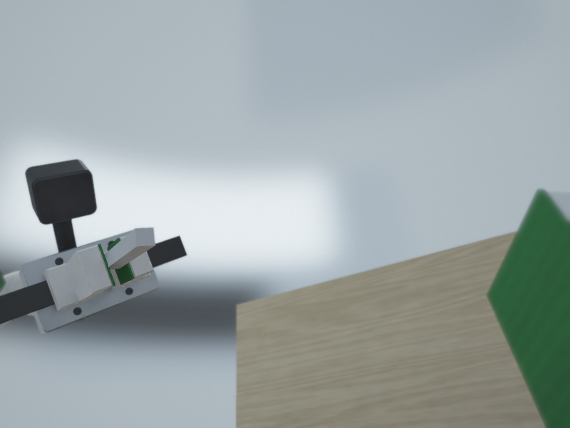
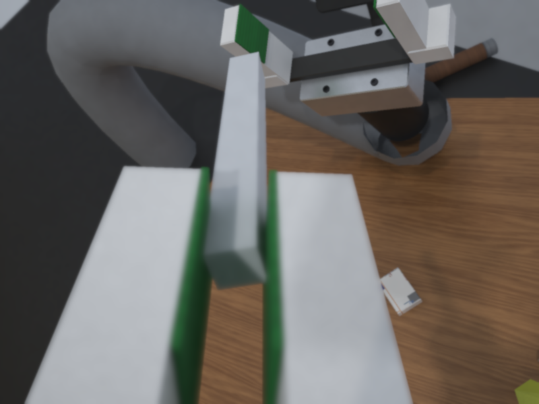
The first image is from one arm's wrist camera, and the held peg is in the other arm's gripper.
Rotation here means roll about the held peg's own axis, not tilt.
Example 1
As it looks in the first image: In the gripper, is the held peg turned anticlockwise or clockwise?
clockwise
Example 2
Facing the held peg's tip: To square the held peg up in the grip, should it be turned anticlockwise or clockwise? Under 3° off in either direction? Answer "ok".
anticlockwise
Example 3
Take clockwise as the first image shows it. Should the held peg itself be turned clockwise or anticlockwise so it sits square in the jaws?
anticlockwise
